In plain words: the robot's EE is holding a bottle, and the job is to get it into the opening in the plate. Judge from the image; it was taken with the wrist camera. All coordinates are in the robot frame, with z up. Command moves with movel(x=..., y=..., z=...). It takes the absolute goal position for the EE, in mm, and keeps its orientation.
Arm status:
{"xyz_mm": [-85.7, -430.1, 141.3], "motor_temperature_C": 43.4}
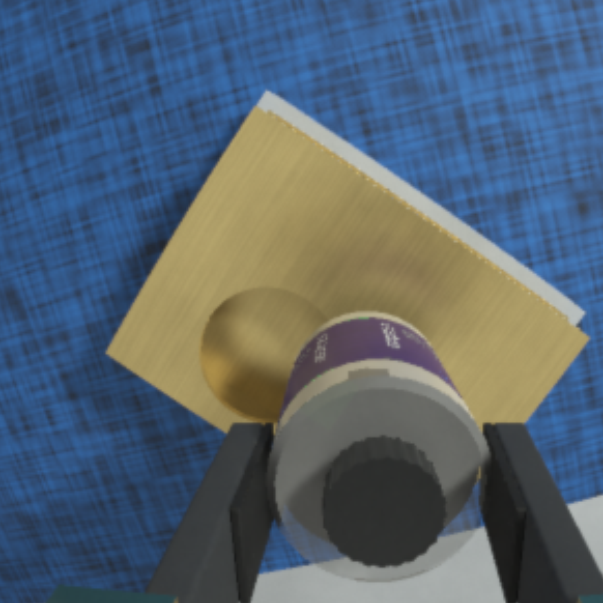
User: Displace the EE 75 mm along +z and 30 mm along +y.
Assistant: movel(x=-85.7, y=-400.1, z=216.3)
